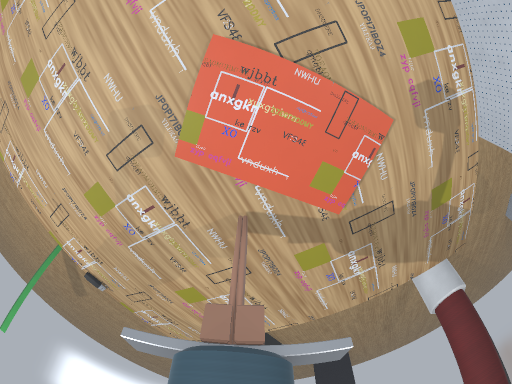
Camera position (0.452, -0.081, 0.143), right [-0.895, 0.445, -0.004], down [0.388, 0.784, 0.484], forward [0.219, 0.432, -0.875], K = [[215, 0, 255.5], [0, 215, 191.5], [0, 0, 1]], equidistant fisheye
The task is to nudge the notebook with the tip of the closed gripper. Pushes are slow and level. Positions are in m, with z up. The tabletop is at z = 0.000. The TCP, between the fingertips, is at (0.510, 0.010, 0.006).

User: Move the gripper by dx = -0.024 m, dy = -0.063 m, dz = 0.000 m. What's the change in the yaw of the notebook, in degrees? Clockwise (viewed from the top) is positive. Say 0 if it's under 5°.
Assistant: 21
